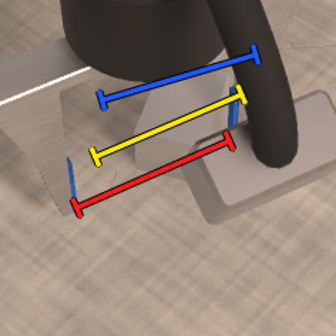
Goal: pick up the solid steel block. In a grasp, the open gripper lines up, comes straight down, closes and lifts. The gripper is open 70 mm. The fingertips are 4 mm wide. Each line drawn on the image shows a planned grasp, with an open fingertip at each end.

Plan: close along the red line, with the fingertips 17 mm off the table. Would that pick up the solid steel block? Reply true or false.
false
